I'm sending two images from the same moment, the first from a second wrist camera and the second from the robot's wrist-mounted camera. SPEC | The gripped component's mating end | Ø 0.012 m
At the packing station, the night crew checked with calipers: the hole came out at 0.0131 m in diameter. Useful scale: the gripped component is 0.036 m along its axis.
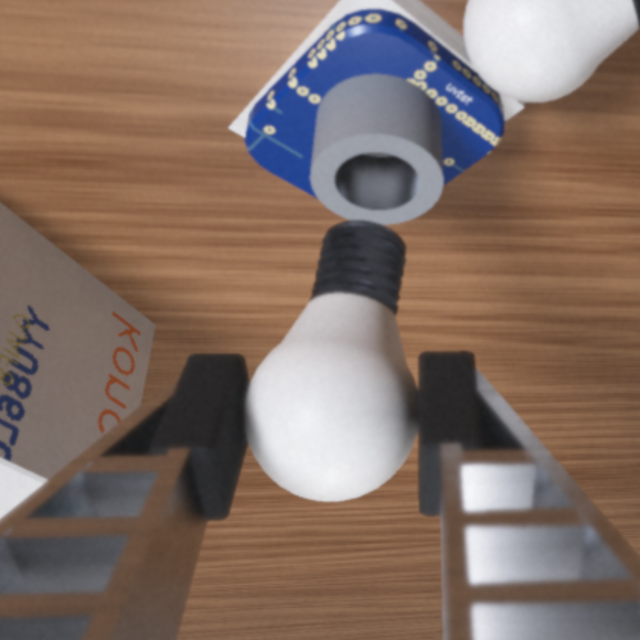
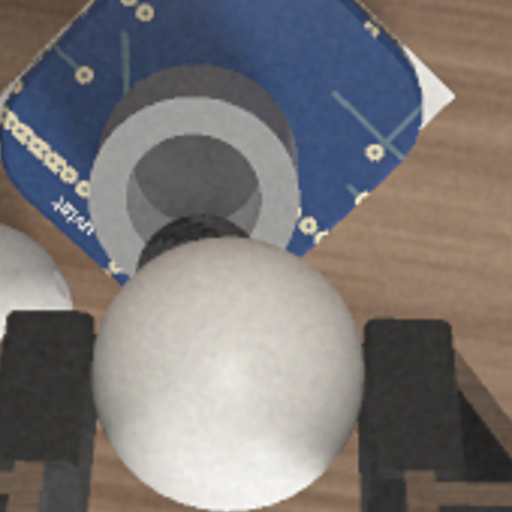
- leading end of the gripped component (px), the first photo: [365, 243]
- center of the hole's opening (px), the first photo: [377, 182]
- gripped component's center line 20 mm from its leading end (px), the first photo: [341, 372]
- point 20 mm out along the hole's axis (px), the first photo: [372, 289]
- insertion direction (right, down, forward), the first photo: [-0.03, -0.82, 0.57]
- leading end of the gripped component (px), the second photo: [199, 275]
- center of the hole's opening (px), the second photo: [193, 199]
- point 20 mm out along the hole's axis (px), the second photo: [185, 270]
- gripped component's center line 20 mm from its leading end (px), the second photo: [221, 350]
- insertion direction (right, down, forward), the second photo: [0.01, -0.34, 0.94]
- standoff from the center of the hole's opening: 0.0140 m
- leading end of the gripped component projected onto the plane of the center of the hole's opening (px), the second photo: [203, 225]
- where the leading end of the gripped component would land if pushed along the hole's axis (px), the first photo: [369, 170]
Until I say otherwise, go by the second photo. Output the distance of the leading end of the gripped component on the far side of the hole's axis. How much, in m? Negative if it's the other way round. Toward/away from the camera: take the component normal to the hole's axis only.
0.0025
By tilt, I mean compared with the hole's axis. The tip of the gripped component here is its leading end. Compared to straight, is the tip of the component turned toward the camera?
No
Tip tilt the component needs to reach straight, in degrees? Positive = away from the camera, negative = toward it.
-3°
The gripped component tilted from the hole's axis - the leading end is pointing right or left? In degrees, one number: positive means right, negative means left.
-7
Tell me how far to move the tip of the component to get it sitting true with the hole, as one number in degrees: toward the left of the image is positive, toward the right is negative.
-7°
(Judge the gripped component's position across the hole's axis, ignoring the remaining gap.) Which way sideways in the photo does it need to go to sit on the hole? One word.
left
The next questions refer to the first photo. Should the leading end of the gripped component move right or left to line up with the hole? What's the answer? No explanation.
right
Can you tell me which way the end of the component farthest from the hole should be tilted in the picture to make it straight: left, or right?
Right
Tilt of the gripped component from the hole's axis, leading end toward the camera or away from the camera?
toward
